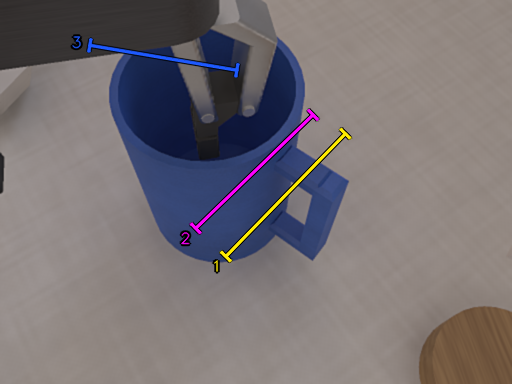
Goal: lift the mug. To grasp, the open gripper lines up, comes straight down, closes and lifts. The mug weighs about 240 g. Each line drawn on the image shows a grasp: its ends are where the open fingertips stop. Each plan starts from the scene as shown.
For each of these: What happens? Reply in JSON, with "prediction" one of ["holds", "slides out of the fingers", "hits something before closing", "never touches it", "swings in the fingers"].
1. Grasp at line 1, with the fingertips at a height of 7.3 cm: {"prediction": "holds"}
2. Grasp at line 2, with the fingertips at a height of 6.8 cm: {"prediction": "holds"}
